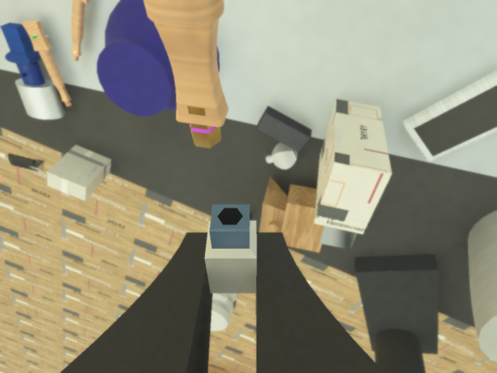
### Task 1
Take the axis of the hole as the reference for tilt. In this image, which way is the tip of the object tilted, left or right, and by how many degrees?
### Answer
Right, 2 degrees

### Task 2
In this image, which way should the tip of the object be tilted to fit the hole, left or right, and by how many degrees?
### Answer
Left, 2 degrees

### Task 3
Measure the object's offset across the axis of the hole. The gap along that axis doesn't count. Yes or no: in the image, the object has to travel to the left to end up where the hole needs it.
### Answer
No

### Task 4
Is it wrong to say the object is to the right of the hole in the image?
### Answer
Yes

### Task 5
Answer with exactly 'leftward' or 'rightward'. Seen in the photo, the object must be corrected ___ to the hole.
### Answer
rightward

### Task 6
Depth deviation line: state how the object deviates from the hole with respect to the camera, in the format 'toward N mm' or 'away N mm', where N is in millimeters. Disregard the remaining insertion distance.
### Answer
toward 1 mm

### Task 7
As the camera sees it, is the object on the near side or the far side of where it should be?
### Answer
the near side

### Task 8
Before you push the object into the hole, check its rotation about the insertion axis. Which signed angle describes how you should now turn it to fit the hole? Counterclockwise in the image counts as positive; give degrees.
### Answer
+11°

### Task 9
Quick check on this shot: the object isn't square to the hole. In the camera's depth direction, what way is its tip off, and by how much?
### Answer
Away from the camera, 9°

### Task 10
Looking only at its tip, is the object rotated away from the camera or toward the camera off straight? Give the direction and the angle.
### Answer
Away from the camera, 9°
